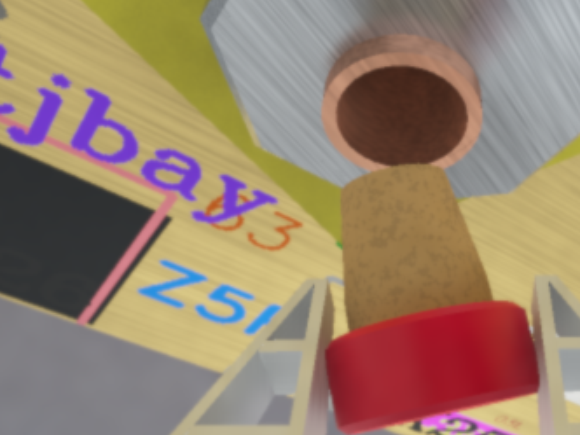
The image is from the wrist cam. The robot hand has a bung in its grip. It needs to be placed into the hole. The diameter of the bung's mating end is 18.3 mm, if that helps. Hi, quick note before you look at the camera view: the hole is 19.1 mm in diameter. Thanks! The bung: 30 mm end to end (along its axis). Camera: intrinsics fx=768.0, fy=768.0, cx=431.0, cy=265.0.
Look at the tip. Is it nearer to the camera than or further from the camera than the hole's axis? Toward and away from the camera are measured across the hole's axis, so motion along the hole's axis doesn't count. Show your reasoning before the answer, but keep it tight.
Tip at [393, 184], hole at [402, 119]
Gap along the axis ≈ 15.4 mm
Pushed straight in, it lands at [397, 107]
Its miss has a component of 12.4 px nearer to the camera
Scale that way ≈ 5.41 px/mm
Offset = 12.4 / 5.41 = 2.3 mm
Final answer: nearer

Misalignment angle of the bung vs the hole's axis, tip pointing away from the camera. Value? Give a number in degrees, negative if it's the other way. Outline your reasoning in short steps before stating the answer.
If it were straight, the bung would be seen about 46° from end-on
It's seen about 72° from end-on
Its back end leans 72 - 46 = 26° further from the camera, so its tip points nearer to the camera
Final answer: -26

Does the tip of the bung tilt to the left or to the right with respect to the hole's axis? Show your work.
Tip at [393, 184]
20 mm back along its center line: [425, 334]
If it were straight, that would be at [386, 310]
The difference has a component of 41.6 px to the right
At about 8.4 px/mm, that's 41.6 / 8.4 = 5.0 mm
Its back end leans asin(5.0 / 20) = 14° that way, so its tip points to the left
Final answer: left

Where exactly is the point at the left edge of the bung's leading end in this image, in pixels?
[340, 194]

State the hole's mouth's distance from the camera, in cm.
11.3 cm

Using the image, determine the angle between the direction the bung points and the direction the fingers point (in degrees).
29 degrees

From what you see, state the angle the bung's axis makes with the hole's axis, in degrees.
29 degrees
